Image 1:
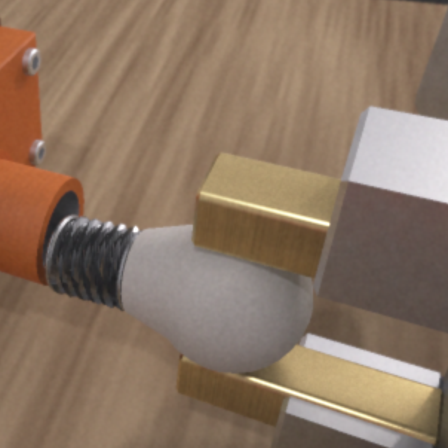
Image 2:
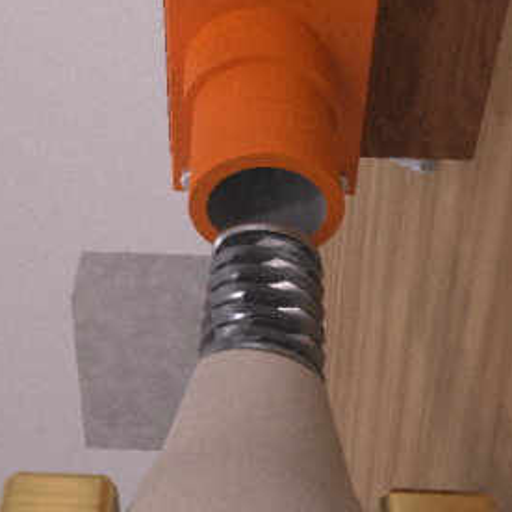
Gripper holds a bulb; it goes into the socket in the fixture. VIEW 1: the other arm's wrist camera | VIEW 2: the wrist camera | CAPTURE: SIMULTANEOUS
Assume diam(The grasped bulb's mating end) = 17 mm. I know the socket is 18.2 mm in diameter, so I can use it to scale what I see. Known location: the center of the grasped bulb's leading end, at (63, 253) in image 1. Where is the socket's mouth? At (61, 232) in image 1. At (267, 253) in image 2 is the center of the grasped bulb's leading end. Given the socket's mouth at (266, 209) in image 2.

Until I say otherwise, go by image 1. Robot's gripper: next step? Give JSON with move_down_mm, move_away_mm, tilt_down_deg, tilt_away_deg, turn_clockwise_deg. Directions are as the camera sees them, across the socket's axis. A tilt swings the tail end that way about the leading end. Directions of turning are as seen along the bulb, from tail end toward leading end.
{"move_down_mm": -4.1, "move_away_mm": 3.9, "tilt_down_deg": 3, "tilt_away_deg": 6, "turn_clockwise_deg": 0}
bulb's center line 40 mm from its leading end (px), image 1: (256, 299)
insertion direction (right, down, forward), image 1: [-0.90, -0.25, 0.35]
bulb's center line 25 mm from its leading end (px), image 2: (255, 468)
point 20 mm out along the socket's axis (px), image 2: (275, 359)
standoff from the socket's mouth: 3.1 mm
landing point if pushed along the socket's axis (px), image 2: (265, 234)
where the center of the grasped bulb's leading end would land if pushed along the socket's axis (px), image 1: (50, 249)
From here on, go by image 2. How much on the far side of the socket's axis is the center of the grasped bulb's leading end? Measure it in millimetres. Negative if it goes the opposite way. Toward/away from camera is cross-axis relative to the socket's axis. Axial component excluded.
5.6
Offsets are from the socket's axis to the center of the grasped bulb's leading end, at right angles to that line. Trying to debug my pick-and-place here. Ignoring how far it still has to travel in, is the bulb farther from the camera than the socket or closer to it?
Farther
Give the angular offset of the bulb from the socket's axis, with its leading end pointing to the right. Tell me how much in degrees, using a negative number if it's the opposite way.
7
